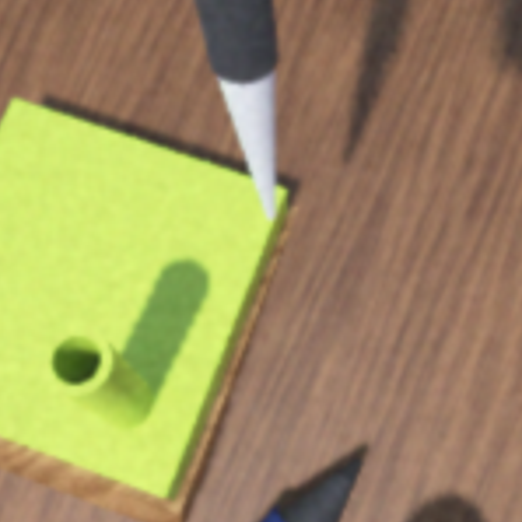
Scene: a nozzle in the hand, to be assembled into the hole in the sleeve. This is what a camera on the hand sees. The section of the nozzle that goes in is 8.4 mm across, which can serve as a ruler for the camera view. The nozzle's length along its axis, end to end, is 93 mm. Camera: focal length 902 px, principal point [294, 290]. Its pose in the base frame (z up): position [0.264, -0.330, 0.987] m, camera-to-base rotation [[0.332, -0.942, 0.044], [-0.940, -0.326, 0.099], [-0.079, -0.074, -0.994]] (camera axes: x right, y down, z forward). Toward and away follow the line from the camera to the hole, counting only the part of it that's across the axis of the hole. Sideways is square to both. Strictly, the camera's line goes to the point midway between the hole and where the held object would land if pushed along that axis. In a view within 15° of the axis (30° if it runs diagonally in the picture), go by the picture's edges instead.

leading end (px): [271, 214]
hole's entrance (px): [76, 360]
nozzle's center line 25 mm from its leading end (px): [258, 140]
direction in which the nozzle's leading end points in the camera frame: [0.06, 0.39, 0.92]
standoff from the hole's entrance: 2 mm
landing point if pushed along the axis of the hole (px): [271, 219]
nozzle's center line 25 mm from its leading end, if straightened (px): [266, 158]
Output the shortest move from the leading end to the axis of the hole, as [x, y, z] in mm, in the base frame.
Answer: [-36.0, 23.4, 7.9]
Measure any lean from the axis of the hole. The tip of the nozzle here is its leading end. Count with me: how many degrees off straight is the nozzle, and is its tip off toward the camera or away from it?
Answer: 8 degrees, toward the camera.
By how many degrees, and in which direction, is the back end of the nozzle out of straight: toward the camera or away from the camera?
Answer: 8°, away from the camera
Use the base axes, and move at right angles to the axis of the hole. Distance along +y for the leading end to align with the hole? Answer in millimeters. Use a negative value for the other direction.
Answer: 23
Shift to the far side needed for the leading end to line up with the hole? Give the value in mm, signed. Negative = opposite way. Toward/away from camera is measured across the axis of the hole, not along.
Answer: -8
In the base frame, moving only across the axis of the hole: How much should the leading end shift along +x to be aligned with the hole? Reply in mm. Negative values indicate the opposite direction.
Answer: -36
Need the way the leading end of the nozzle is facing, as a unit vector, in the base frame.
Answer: [-0.31, -0.09, -0.95]
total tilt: 8°
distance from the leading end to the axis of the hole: 44 mm
